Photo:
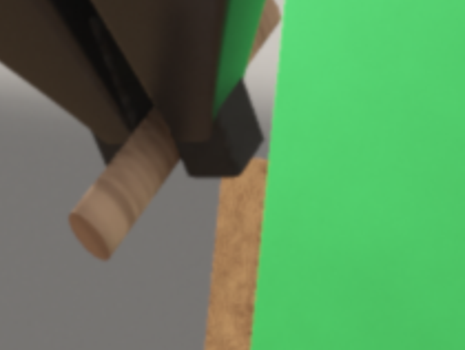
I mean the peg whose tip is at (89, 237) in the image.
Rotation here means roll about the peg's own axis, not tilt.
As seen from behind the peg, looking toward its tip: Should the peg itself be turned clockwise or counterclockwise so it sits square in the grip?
Counterclockwise
